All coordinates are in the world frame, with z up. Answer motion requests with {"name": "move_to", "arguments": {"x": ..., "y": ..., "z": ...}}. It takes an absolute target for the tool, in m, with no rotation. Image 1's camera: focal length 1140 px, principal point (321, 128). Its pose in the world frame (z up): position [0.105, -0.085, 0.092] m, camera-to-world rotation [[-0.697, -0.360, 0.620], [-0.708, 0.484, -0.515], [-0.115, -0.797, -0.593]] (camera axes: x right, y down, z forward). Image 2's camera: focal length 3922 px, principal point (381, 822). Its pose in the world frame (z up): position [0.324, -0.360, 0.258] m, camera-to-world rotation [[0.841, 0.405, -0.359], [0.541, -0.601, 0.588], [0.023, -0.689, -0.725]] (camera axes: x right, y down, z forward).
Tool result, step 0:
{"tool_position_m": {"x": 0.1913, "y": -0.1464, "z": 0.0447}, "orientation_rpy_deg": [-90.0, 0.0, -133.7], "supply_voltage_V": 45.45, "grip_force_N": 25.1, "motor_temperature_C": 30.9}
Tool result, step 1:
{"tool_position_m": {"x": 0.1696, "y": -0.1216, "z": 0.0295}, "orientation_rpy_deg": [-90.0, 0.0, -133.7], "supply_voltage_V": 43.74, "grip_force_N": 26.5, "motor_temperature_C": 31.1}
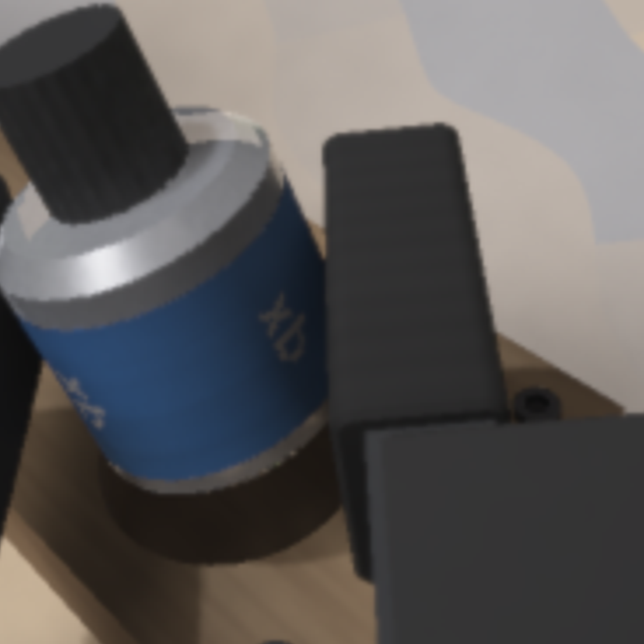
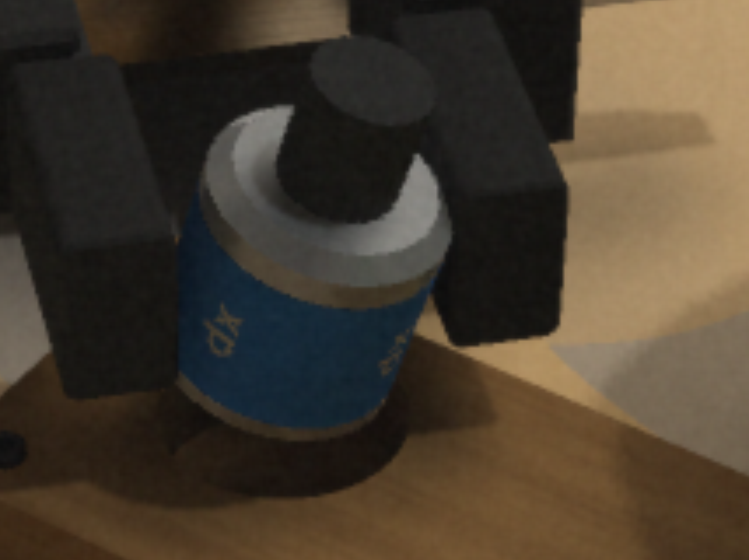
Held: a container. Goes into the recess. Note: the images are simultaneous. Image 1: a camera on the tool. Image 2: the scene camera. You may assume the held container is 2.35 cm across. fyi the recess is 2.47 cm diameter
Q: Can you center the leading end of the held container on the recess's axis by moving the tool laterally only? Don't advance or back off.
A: {"name": "move_to", "arguments": {"x": 0.1710, "y": -0.1208, "z": 0.0295}}
